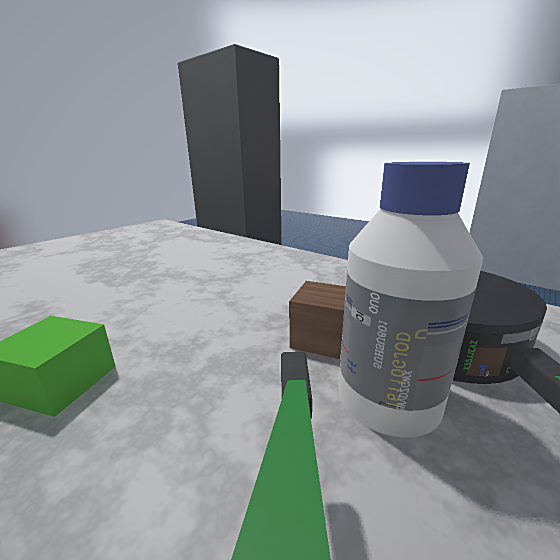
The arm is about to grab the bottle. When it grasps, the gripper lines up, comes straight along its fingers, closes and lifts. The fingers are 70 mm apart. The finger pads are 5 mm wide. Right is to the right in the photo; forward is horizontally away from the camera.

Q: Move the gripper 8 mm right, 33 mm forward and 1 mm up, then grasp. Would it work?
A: Yes.

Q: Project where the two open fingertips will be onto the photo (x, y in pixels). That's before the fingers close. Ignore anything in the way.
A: (318, 312) and (478, 309)

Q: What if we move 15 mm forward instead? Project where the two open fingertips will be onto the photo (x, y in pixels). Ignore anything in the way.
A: (302, 337) and (484, 334)

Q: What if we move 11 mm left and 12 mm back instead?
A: (274, 385) and (503, 382)

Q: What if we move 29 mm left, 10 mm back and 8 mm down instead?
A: (218, 400) and (435, 397)

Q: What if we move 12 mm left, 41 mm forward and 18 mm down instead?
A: (273, 338) and (416, 336)

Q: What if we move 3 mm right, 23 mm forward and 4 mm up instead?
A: (309, 315) and (482, 313)
